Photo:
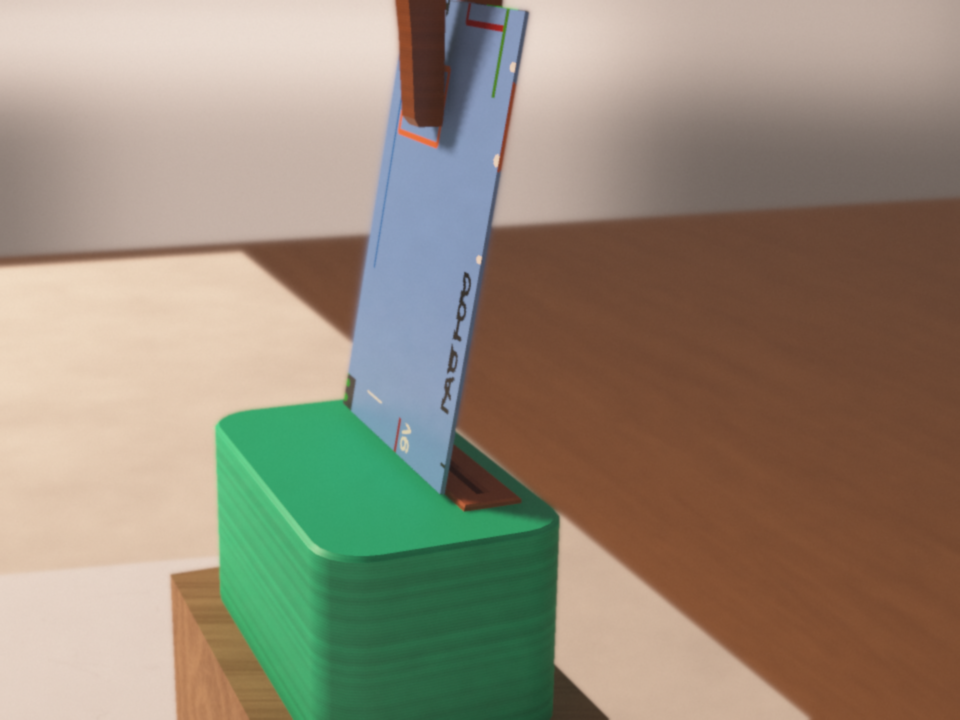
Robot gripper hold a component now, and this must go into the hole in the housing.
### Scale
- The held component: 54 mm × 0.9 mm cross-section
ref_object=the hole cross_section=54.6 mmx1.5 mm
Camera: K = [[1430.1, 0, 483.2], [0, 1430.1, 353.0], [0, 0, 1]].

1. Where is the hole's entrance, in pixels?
[426, 444]
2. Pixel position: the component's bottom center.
[389, 445]
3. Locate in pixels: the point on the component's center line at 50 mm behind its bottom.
[431, 194]
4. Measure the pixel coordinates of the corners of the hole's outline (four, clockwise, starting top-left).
[376, 405], [383, 404], [484, 489], [476, 491]
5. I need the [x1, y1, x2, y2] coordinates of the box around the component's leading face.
[344, 406, 441, 492]
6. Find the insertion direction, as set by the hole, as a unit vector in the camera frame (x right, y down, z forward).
[-0.02, 0.96, 0.28]
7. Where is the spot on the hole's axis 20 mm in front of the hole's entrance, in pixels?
[426, 347]
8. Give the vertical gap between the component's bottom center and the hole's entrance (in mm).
0.5 mm
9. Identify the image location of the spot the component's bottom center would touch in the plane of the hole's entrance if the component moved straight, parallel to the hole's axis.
[389, 448]
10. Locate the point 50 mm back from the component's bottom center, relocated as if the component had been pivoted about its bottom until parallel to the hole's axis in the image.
[389, 193]
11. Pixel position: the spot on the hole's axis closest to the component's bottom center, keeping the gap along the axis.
[426, 442]
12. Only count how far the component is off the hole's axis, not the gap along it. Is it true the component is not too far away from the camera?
Yes
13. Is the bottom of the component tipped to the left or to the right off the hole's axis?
Left
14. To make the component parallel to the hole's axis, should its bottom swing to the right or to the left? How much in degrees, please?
Right, 9°
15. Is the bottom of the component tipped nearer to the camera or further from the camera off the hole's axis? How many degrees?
Nearer, 3°
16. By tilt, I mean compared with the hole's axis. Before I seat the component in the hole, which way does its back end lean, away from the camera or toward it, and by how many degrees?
Away from the camera, by 3 degrees.
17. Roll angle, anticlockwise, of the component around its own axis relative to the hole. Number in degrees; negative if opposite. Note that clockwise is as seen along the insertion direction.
0
